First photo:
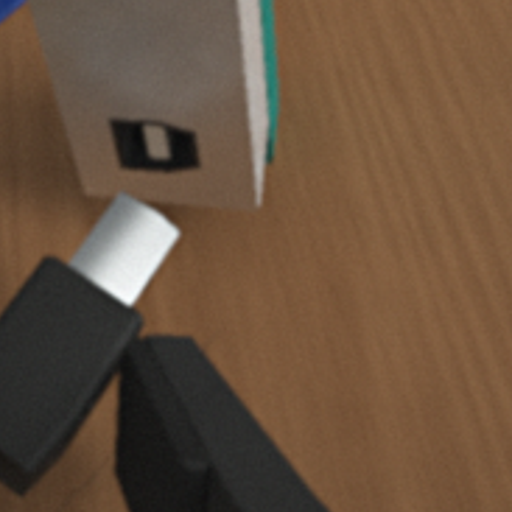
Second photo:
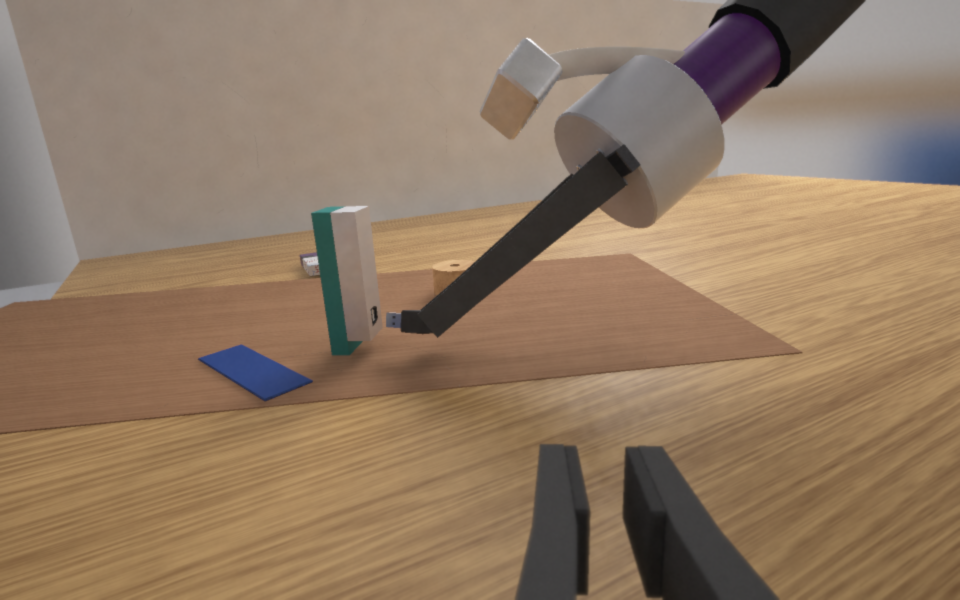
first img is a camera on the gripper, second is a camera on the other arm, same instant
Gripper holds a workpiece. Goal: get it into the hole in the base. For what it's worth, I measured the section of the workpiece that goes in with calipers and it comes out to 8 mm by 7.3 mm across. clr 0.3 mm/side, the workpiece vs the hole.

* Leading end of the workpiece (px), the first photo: [145, 224]
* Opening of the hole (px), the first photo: [155, 147]
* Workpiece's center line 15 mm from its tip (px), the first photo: [74, 324]
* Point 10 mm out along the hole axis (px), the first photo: [142, 220]
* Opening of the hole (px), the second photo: [374, 314]
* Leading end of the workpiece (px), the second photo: [390, 319]
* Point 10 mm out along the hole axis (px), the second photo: [391, 315]
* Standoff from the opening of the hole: 9 mm
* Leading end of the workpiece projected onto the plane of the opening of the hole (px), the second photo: [374, 319]
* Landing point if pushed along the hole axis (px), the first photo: [156, 160]
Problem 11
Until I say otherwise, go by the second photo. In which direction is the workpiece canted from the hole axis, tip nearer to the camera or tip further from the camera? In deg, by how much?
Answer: Further, 20 degrees
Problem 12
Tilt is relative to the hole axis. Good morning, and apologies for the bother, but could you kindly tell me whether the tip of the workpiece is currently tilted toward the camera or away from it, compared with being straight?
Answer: Away
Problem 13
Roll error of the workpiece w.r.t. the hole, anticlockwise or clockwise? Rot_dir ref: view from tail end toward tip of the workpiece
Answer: Clockwise
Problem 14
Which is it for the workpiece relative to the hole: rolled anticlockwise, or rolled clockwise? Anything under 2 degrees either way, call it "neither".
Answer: Clockwise
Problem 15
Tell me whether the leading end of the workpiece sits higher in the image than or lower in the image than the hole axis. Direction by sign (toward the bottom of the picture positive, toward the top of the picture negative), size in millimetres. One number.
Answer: 3
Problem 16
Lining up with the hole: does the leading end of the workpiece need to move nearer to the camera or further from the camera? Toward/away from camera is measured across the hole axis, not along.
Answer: Nearer
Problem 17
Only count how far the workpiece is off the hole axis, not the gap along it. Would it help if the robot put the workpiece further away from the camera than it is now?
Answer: No
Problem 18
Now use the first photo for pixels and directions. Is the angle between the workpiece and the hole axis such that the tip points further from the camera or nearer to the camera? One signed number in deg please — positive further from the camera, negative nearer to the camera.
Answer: 0
